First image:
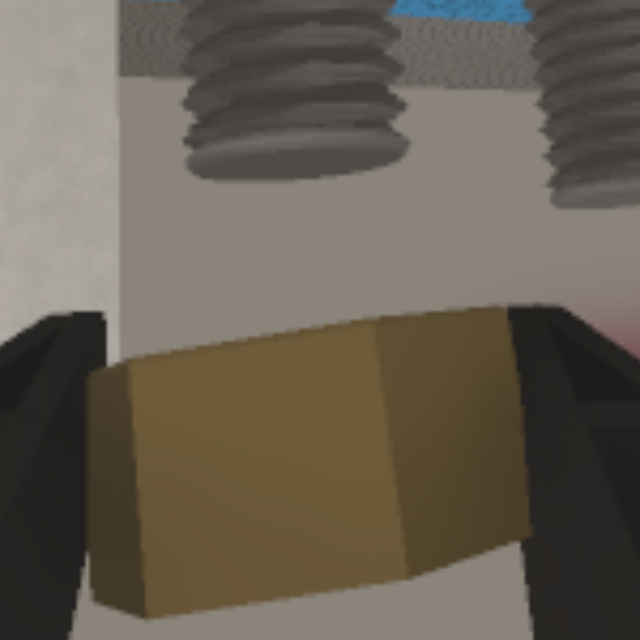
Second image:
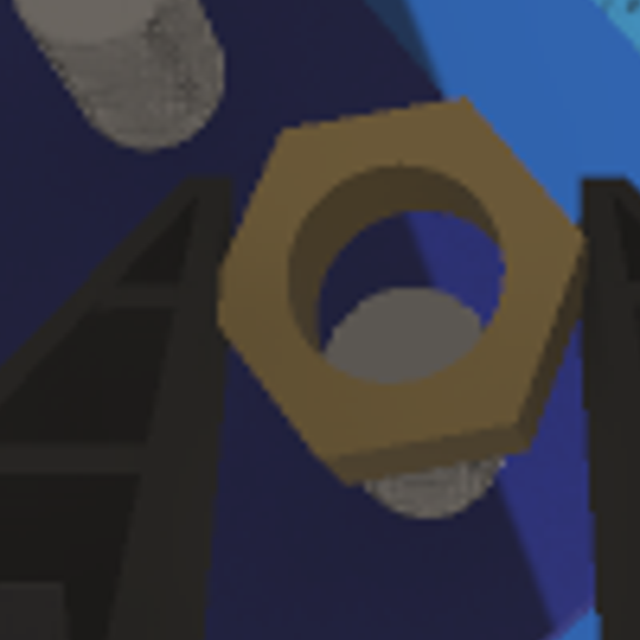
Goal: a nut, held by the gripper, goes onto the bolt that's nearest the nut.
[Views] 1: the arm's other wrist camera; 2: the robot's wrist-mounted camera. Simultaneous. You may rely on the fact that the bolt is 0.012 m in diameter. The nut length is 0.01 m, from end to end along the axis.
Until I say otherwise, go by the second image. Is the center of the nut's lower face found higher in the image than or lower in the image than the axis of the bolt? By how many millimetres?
higher, 2.3 mm
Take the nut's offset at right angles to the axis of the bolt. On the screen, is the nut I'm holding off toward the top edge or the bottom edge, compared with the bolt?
top
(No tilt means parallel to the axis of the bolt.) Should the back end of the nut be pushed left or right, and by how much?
Right, 4°
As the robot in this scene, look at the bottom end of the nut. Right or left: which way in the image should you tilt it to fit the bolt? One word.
left
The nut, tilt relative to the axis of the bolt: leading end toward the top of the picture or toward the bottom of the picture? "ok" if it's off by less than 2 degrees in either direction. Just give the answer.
ok
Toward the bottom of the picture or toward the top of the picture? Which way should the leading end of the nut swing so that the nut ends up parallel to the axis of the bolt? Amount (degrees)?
0 degrees
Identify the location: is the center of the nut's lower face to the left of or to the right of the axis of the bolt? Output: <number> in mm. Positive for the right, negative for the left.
0.9
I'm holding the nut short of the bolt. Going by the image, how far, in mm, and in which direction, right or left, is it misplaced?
0.9 mm, right
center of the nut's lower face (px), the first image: [289, 339]
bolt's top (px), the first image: [298, 165]
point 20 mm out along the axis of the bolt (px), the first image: [323, 611]
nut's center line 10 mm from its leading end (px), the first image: [315, 562]
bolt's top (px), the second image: [409, 374]
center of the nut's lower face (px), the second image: [417, 310]
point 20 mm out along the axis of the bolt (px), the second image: [387, 303]
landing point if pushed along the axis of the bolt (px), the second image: [424, 338]
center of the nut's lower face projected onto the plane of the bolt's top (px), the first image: [281, 173]
